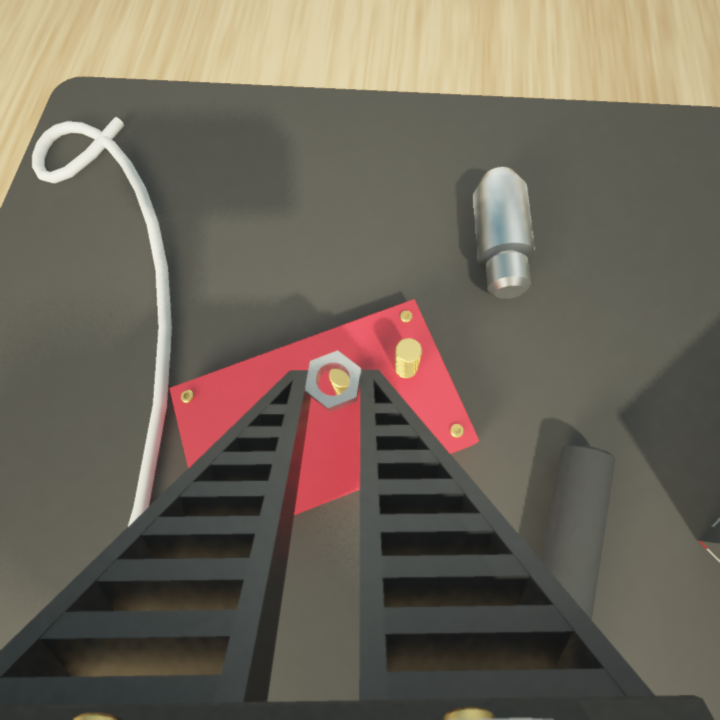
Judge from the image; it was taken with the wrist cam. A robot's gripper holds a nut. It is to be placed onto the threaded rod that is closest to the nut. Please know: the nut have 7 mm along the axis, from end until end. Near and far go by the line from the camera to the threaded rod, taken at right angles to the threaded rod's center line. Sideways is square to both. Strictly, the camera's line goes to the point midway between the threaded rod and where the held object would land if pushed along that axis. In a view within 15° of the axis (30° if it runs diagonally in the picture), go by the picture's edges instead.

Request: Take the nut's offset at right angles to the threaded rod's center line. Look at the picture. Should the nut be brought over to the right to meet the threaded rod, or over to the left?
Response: right
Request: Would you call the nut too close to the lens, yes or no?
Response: Yes
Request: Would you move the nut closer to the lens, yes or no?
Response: No
